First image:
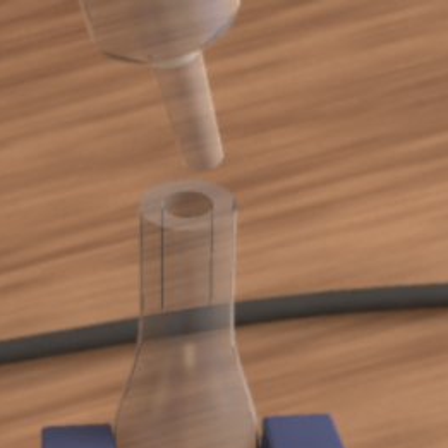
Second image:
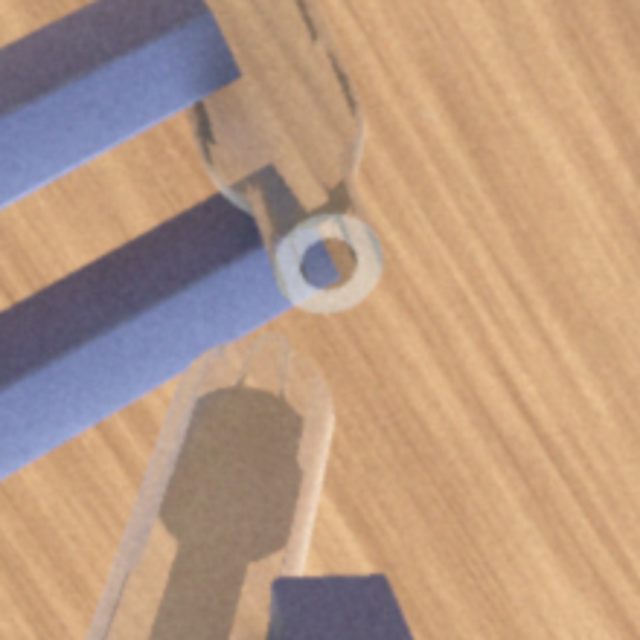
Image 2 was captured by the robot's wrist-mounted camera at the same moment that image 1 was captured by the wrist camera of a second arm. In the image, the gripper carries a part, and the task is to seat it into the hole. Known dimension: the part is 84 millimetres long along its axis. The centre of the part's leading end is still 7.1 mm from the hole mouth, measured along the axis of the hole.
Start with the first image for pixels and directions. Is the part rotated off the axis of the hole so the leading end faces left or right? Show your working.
Leading end at (203, 158)
10 mm back along its center line: (172, 44)
If it were straight, that would be at (205, 28)
The difference has a component of 32.7 px left
At about 14.74 px/mm, that's 32.7 / 14.74 = 2.2 mm
Its back end leans asin(2.2 / 10) = 13° that way, so its leading end points right
Answer: Right

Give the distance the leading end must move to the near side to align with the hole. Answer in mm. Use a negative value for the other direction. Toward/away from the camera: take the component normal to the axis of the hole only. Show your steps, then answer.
The first image: leading end at (203, 158), hole at (187, 204)
The second image: leading end at (270, 353), hole at (328, 264)
Let g be the gap along the axis, d the offset away from the first image's camera, and s the offset to the right in the first image
s ≈ 1.2 mm
In the first image it looks 3.2 mm out along the axis: 0.86 g + 0.51 d = 3.2
In the second image it looks -5.6 mm across the axis (right is positive): 1.0 d - 0.02 s = -5.6
Solving: g = 7.0 mm, d = -5.6 mm
Answer: -5.6

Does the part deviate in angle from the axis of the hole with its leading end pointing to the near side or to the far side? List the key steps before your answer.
If it were straight, the part would be seen about 61° from end-on
It's seen about 52° from end-on
Its back end leans 61 - 52 = 9° to the near side, so its leading end points to the far side
Answer: Far side

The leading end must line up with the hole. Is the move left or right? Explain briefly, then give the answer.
Leading end at (203, 158), hole at (187, 204)
Gap along the axis ≈ 7.1 mm
Pushed straight in, it lands at (202, 243)
Its miss has a component of 15.4 px right
Scale that way ≈ 13.22 px/mm
Offset = 15.4 / 13.22 = 1.2 mm
Answer: Left
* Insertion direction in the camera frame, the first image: [0.00, 0.76, 0.65]
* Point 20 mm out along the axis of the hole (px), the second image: (378, 401)
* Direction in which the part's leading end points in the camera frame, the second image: [0.15, -0.42, 0.90]
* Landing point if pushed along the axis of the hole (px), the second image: (256, 306)
